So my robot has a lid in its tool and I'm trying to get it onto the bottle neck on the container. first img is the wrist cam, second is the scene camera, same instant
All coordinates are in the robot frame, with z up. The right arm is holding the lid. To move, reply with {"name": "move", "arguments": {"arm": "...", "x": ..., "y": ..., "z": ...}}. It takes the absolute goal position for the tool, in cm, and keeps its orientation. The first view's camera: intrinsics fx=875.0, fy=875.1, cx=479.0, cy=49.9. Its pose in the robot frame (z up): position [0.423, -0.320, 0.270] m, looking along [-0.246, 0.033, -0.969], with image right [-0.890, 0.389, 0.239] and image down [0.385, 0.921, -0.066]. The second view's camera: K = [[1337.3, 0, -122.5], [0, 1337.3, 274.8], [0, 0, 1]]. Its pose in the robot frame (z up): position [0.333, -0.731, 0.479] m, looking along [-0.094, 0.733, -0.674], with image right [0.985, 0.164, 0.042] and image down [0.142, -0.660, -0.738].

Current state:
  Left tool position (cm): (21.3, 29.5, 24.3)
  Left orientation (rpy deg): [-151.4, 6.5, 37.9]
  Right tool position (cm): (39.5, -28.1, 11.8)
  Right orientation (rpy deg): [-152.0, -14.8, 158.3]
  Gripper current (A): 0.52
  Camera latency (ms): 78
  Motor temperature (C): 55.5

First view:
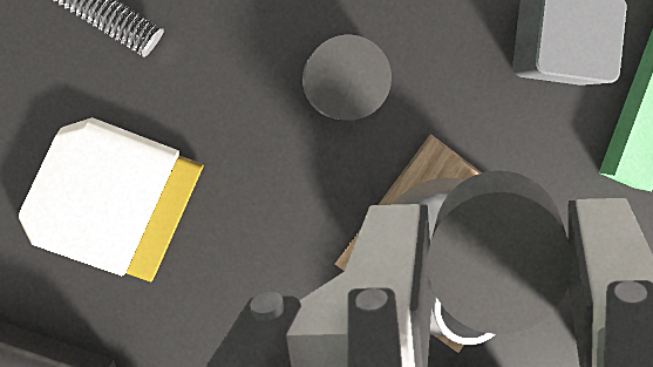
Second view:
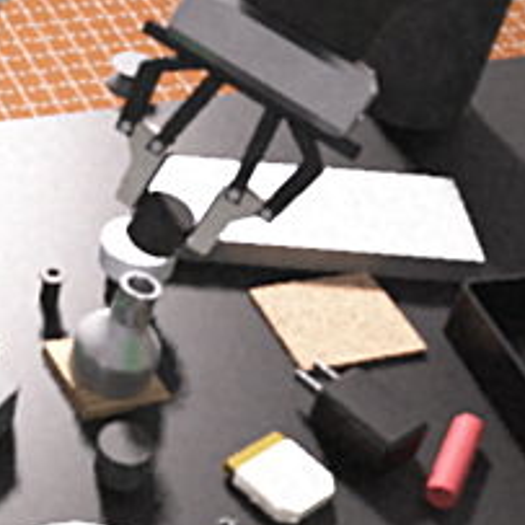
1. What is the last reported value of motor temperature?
55.5 C
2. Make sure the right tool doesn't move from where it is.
{"name": "move", "arguments": {"arm": "right", "x": 39.5, "y": -28.1, "z": 11.8}}
